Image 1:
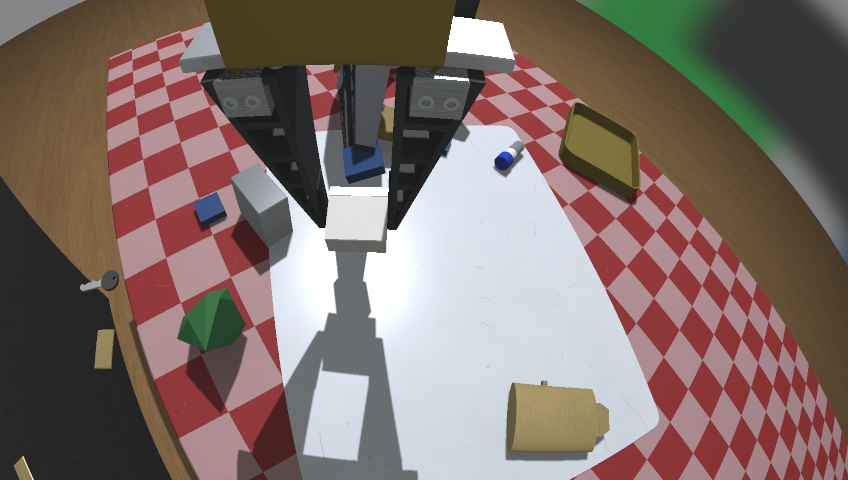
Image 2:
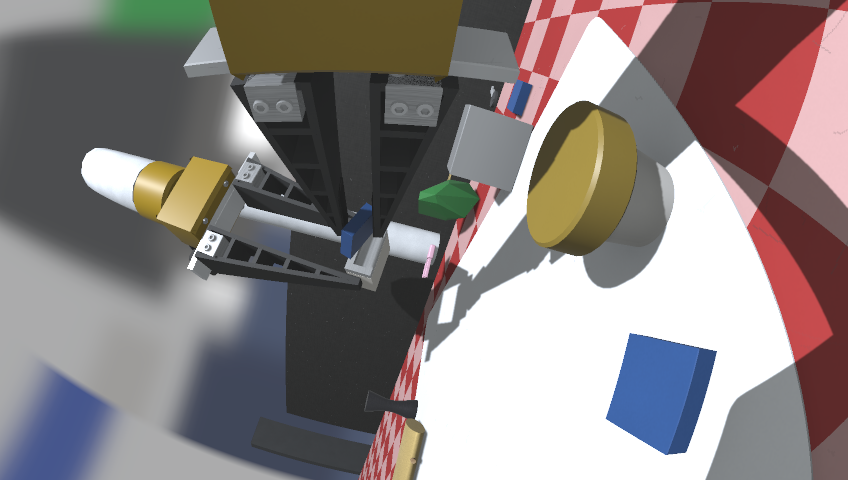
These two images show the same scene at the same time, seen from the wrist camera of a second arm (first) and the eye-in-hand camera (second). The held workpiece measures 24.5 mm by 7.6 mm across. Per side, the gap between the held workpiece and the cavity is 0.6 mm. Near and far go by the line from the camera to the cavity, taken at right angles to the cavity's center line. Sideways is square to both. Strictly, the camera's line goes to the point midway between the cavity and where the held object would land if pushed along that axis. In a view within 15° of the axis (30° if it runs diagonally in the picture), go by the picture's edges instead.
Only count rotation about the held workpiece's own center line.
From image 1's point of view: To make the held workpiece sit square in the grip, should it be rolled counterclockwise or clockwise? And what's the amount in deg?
30.4° clockwise

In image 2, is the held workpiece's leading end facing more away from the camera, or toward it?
away

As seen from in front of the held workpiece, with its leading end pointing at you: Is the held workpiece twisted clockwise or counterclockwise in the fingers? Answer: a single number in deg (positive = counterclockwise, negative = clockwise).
30.4

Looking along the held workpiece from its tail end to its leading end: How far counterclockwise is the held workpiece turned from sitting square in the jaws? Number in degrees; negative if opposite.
-30.4
